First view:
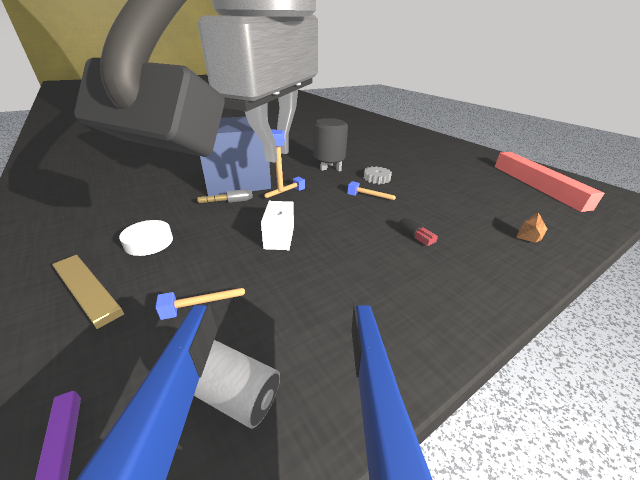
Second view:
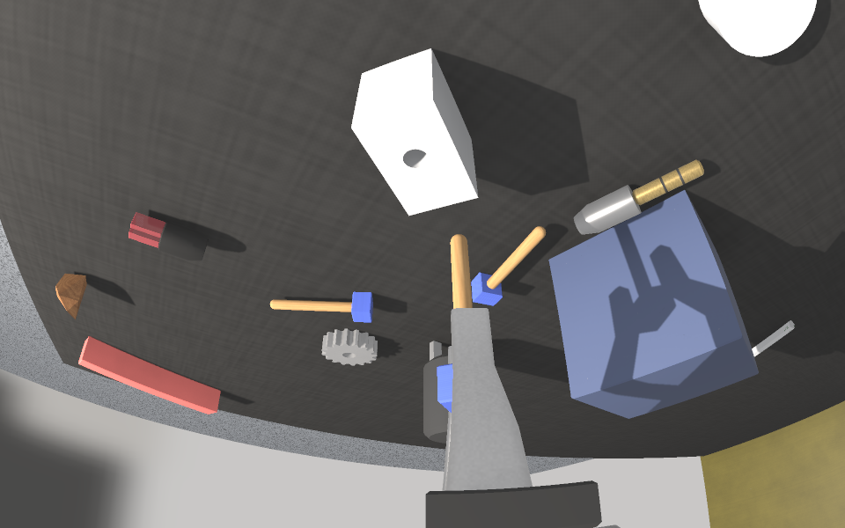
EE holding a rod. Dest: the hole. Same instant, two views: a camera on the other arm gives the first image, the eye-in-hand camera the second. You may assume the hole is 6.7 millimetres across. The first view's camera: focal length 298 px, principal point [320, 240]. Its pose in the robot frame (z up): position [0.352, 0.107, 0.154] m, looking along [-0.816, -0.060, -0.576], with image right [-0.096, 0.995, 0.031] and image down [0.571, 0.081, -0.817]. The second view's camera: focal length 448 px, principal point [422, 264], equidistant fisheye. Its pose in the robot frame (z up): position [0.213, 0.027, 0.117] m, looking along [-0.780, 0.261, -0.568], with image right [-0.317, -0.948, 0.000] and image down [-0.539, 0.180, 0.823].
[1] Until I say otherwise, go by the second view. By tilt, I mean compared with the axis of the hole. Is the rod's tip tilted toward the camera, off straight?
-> No.

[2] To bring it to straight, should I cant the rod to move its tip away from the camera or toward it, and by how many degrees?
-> Tip toward the camera, 3.0°

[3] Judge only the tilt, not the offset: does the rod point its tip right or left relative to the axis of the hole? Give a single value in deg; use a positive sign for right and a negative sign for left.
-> 0.0

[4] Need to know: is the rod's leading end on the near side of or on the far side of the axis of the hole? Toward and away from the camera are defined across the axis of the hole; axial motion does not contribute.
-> Far side

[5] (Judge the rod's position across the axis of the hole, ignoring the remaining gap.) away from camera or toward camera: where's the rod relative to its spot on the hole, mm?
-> away from camera, 28 mm
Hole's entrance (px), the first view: [277, 212]
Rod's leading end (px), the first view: [280, 191]
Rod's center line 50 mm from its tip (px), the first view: [276, 137]
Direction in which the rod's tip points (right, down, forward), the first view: [-0.01, 0.79, 0.61]
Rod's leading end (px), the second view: [458, 236]
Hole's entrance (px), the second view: [415, 158]
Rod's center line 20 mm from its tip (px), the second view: [461, 290]
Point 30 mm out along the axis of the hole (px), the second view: [414, 248]
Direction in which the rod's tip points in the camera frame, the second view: [0.00, -0.79, 0.61]
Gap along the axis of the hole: 5 mm
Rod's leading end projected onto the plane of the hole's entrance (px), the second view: [457, 224]
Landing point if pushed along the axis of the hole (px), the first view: [281, 196]

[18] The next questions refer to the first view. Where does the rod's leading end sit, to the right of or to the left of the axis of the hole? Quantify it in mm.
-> Right, 4 mm
